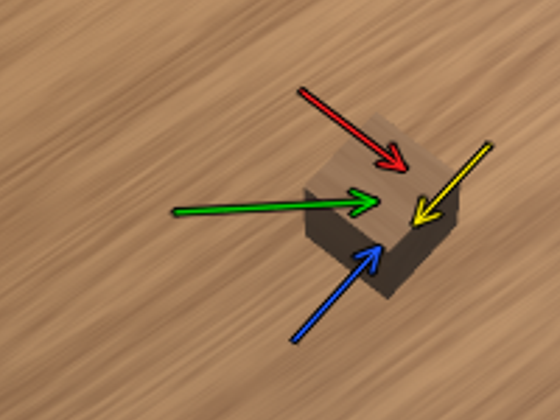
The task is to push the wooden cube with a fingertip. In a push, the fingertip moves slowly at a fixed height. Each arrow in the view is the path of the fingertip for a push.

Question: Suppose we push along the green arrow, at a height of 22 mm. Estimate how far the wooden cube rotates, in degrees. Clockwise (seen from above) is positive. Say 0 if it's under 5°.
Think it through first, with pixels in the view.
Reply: The push goes from (175, 212) to (374, 201).
In the view, it goes mostly right.
The center of mass is at (381, 206). Projected to the push's height, it's at (381, 201).
The push's line passes through the center of mass.
Pushing right, through the center of mass, slides it with almost no turn.
Answer: 0
